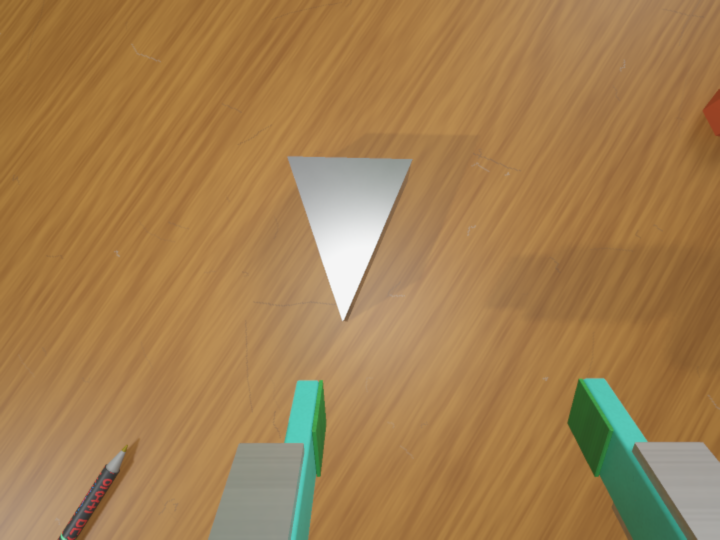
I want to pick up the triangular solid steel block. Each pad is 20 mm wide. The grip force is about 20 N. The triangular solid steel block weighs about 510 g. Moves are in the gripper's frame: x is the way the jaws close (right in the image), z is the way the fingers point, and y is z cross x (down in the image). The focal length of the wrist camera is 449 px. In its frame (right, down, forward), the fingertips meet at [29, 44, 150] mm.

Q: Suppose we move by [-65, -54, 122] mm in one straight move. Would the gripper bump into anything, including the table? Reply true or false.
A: true

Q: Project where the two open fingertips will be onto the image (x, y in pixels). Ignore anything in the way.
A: [216, 158] and [372, 155]

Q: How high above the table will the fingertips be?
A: 1 mm
